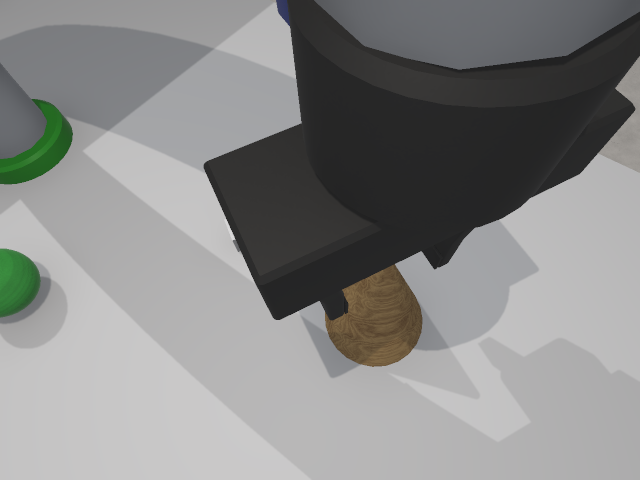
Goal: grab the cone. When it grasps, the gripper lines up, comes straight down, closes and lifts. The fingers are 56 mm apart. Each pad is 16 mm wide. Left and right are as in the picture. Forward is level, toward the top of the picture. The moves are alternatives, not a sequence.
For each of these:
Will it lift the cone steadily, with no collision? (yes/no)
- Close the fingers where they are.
yes
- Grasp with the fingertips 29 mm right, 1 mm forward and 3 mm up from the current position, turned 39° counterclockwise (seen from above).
no
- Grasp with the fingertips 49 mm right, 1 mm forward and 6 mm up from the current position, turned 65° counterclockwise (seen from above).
no
